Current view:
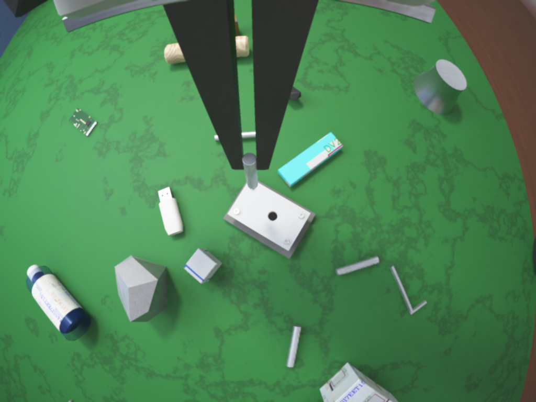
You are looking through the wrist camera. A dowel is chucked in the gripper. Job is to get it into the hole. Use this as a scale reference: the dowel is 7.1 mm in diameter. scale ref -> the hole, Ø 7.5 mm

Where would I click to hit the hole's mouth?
(272, 216)
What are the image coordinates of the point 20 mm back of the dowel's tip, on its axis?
(251, 172)
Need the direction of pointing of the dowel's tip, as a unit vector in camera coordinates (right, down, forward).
[-0.01, 0.26, 0.97]
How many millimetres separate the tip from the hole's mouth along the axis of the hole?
Hard to tell from nearly end-on: about 27 to 48 mm. A look from the side would help.
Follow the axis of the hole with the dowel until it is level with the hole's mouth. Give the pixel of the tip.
(257, 198)
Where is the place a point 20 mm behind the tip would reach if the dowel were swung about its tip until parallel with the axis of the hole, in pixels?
(249, 174)
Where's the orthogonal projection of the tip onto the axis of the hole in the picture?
(272, 206)
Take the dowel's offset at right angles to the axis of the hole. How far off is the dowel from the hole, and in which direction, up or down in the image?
14.6 mm up
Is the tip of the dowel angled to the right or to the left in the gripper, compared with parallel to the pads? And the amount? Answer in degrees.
0 degrees
